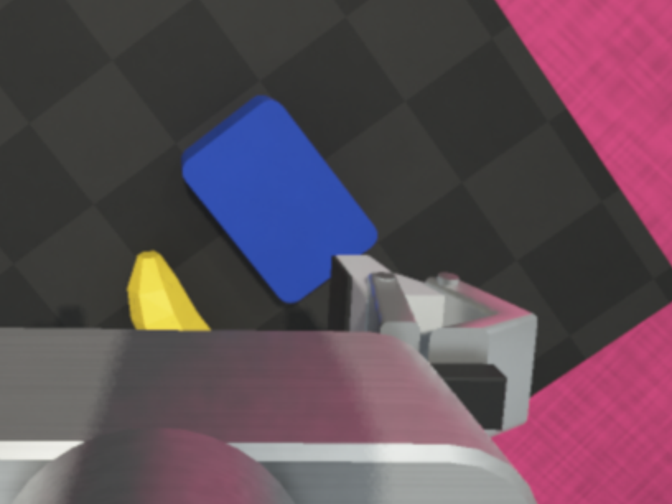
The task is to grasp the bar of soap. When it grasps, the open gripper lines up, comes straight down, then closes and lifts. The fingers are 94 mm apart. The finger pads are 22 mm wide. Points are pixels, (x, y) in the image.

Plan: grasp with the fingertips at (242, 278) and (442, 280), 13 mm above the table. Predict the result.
It slips out as the fingers close.
